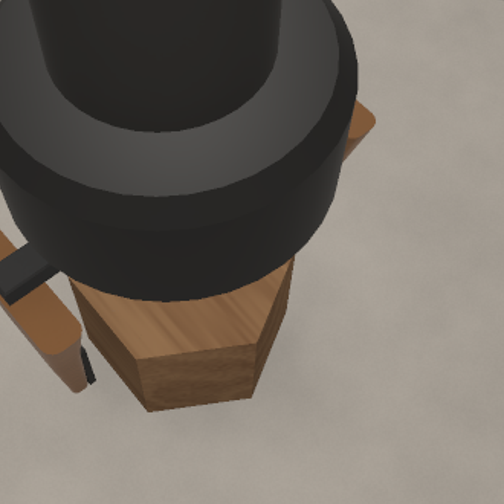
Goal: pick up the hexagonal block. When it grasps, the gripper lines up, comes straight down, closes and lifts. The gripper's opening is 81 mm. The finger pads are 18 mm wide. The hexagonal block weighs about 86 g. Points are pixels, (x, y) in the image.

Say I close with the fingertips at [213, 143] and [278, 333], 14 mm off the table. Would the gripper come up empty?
Yes
